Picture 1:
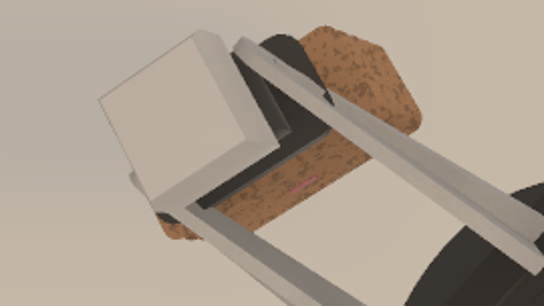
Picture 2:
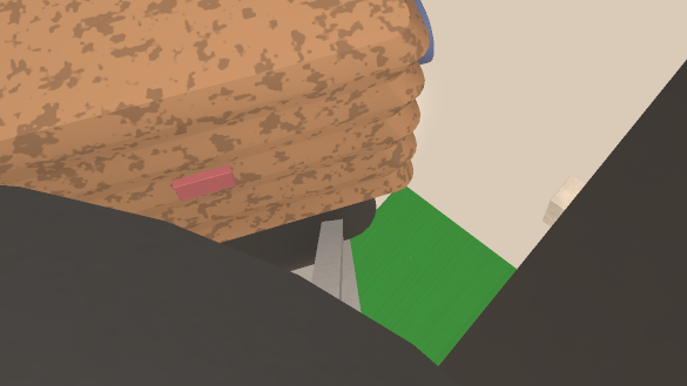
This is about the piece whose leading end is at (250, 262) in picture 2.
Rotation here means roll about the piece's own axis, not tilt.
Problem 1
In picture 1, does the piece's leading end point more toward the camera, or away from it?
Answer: Toward
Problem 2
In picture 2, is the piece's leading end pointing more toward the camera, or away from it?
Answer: Away
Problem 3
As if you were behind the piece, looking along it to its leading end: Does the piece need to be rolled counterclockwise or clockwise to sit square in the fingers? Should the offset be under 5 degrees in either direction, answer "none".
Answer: Clockwise
